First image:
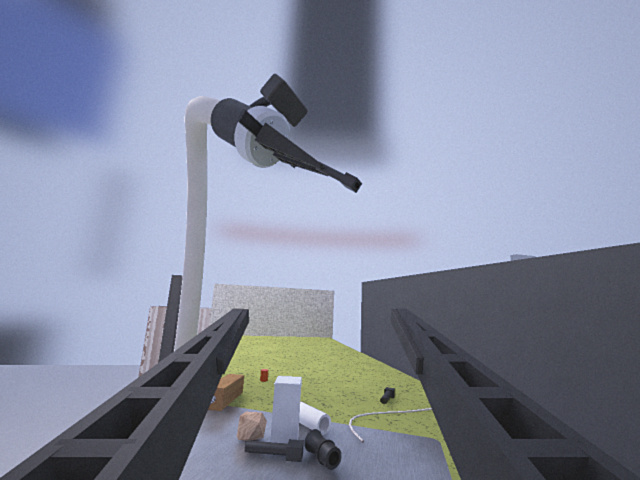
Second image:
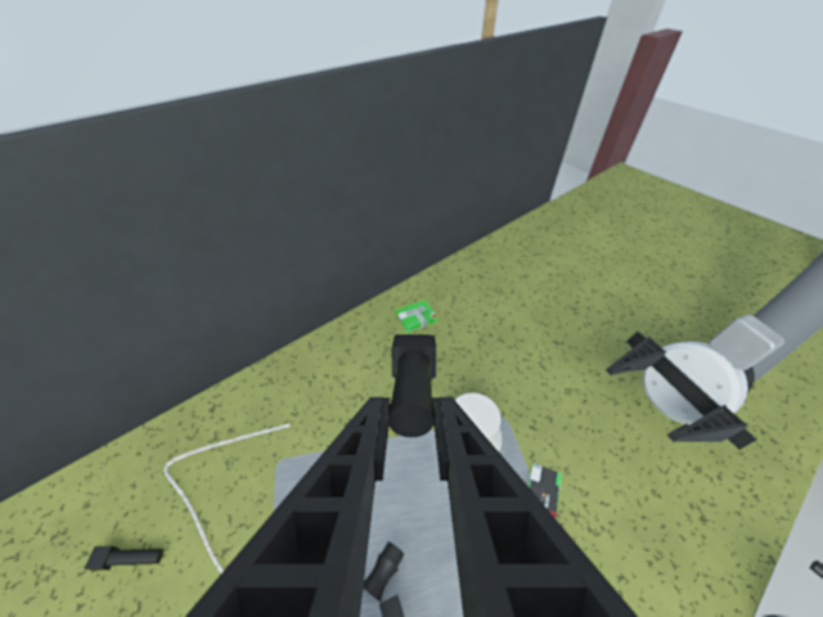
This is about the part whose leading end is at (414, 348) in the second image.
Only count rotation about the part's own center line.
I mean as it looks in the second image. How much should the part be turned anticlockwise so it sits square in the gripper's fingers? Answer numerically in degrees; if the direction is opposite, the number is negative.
0.0
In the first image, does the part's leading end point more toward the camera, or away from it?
toward
